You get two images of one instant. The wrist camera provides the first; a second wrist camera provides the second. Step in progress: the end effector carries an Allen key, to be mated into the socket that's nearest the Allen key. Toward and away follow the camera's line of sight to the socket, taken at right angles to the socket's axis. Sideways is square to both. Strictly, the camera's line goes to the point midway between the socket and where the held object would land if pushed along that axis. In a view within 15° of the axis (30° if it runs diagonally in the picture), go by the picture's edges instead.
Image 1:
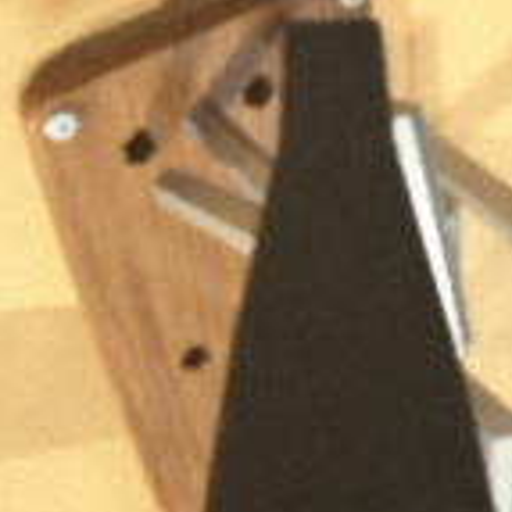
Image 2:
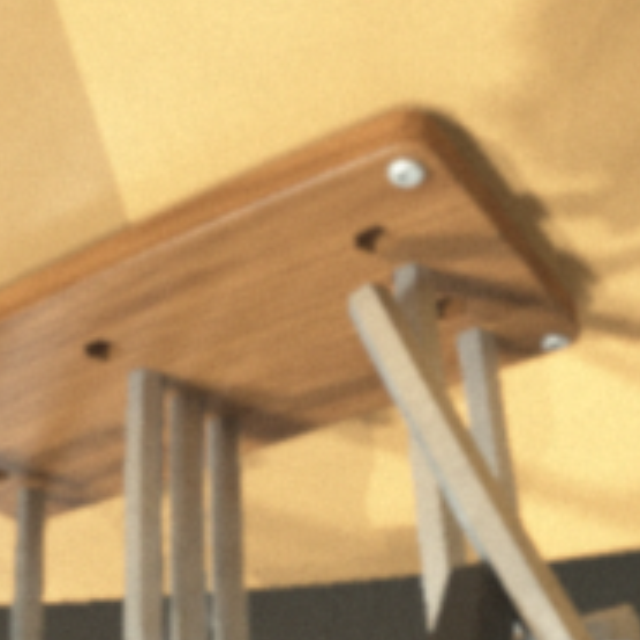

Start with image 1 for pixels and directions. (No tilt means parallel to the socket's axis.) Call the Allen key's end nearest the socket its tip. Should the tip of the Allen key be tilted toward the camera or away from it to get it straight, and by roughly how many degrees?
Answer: Toward the camera, 19°
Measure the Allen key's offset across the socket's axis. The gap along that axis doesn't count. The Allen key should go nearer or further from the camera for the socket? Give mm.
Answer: Nearer, 2.5 mm.
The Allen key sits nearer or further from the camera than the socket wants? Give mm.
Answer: Further, 2.5 mm.
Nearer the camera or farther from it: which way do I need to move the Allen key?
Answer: Nearer the camera.
